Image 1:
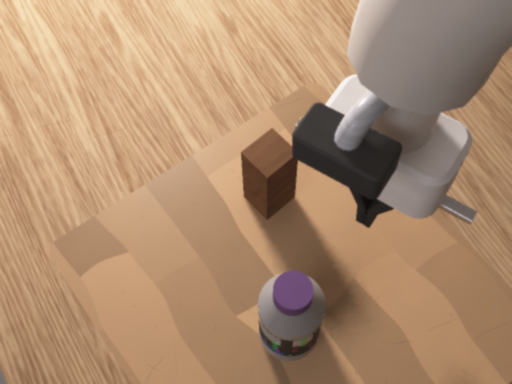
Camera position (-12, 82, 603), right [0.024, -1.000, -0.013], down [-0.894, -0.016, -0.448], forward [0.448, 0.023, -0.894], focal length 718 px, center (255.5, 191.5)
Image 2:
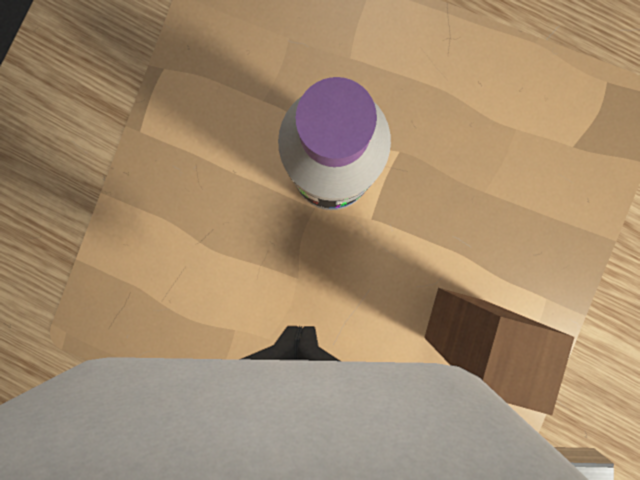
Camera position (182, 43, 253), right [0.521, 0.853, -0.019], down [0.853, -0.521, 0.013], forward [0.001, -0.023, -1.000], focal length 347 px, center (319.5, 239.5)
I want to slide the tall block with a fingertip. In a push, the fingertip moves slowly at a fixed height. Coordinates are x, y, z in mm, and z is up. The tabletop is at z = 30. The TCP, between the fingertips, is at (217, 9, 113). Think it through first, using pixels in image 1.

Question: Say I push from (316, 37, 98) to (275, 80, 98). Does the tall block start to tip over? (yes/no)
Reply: Center of mass: (269, 175)
Path: (328, 112) to (275, 154)
The push is 68 mm up, and the edge of the base is 17 mm past the center of mass.
Tipping takes table friction over about 0.2, and most tables have more.
Answer: yes
